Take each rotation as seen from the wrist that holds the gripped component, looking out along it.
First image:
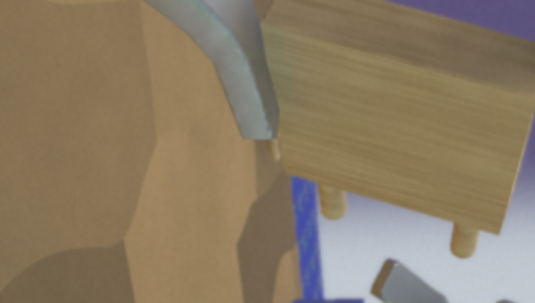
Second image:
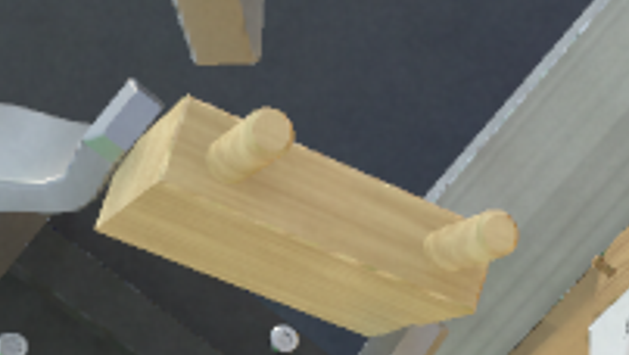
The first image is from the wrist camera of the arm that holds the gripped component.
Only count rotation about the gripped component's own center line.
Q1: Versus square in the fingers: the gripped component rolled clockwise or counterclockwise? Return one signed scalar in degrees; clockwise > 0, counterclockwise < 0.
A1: 18
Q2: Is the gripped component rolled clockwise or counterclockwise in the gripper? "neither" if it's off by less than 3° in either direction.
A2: Clockwise
